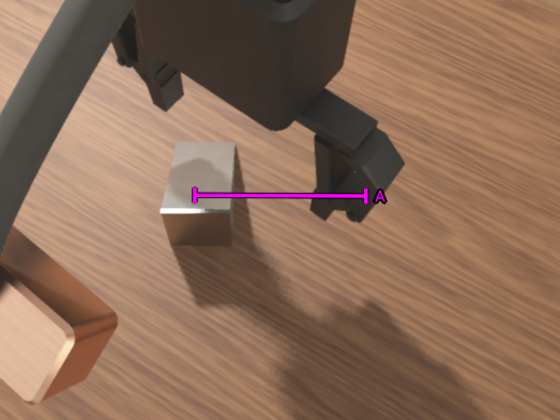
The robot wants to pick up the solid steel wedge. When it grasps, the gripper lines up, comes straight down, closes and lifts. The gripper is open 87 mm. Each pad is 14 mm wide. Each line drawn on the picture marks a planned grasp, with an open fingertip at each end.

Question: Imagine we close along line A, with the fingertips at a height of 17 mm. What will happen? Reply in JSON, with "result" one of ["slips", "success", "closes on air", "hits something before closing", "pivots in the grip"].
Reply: {"result": "hits something before closing"}
